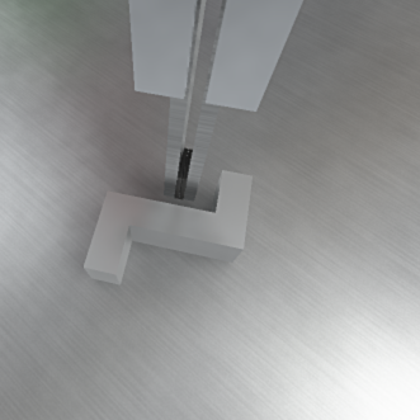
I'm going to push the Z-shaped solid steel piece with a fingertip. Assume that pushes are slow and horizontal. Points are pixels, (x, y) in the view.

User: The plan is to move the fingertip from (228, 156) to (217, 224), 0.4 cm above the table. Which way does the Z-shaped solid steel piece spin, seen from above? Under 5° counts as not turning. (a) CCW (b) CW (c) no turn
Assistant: b
